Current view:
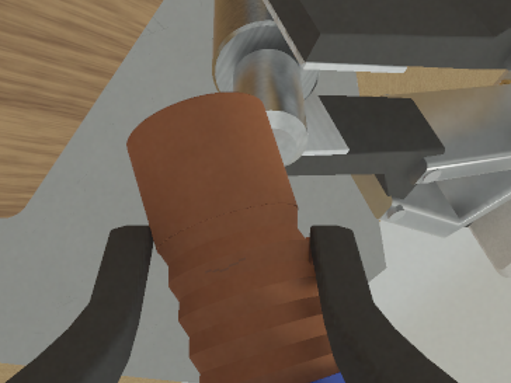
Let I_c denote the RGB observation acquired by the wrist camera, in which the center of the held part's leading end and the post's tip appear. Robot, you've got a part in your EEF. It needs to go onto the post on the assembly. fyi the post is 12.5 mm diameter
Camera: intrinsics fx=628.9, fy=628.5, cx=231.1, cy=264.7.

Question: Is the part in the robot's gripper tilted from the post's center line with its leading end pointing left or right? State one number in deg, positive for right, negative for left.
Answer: -17

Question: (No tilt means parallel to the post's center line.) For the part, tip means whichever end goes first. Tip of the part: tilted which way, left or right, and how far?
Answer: 17° to the left

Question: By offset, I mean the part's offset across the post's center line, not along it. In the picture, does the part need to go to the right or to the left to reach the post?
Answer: It needs to go to the right.

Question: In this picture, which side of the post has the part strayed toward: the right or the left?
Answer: It has strayed toward the left.

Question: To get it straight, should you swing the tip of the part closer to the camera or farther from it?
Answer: farther

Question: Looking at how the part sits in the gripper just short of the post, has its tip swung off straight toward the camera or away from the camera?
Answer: Its tip has swung 29° toward the camera.

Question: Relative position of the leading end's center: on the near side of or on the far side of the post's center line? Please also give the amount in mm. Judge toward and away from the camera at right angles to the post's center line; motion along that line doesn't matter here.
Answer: 9 mm to the near side

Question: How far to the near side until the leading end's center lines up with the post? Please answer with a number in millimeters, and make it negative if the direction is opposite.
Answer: -9

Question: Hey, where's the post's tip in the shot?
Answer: [270, 149]

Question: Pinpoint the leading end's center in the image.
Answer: [195, 127]

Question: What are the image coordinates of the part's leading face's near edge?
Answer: [202, 93]

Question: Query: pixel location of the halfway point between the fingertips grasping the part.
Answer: [231, 233]

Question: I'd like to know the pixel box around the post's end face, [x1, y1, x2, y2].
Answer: [245, 128, 296, 168]

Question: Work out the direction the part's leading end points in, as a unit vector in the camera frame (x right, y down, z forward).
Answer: [-0.29, -0.94, 0.17]

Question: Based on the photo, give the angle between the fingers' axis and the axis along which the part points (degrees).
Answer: 47

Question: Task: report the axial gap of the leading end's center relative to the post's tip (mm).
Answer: 6

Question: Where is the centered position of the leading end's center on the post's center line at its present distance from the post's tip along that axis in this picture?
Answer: [272, 173]

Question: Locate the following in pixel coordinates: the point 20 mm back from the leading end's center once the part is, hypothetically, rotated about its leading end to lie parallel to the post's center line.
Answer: [190, 227]

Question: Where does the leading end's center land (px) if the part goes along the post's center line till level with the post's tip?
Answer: [197, 103]
